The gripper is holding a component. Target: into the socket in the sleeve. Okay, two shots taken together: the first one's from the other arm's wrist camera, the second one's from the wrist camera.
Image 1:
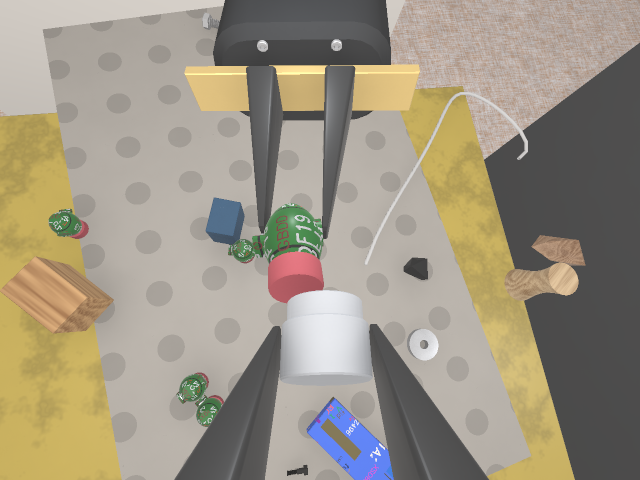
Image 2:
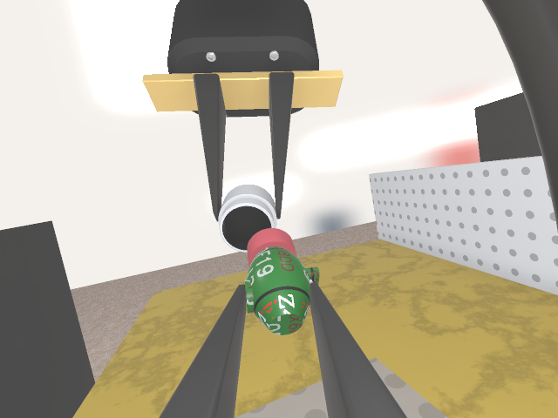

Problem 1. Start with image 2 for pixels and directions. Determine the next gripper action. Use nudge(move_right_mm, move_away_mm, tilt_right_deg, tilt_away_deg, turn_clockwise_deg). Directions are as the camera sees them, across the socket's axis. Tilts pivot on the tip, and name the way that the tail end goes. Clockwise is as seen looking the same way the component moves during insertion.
nudge(-10.2, -4.5, -7, -11, 0)
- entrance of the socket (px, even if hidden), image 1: (324, 303)
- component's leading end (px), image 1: (296, 289)
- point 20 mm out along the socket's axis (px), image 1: (323, 249)
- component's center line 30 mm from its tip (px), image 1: (291, 228)
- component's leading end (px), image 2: (269, 245)
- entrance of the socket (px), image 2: (247, 228)
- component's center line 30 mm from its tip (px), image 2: (281, 301)
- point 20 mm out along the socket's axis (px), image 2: (244, 251)
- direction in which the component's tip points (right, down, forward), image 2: [-0.16, -0.55, 0.82]
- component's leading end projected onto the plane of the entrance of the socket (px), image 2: (269, 238)
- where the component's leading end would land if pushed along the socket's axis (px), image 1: (296, 308)
